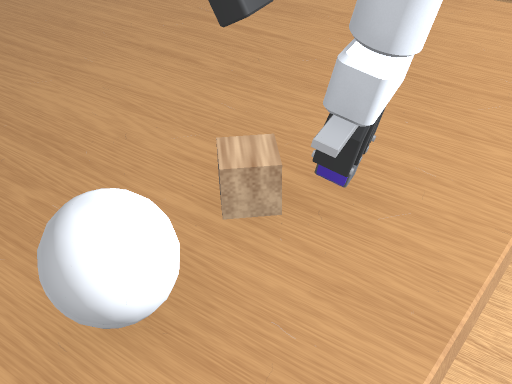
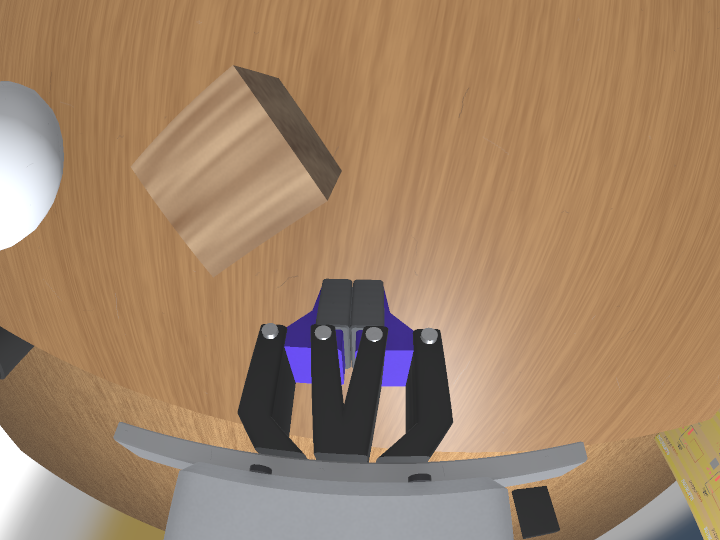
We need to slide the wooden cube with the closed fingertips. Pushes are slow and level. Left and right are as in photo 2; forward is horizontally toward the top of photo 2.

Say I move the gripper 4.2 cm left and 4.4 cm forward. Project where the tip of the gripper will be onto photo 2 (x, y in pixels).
(220, 181)

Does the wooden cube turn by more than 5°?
Yes.

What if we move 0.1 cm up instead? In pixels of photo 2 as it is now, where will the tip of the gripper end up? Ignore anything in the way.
(353, 304)

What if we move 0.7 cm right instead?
(372, 303)

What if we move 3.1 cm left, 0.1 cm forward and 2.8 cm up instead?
(241, 349)

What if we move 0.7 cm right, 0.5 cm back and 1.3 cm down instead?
(373, 296)

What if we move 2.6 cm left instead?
(281, 301)
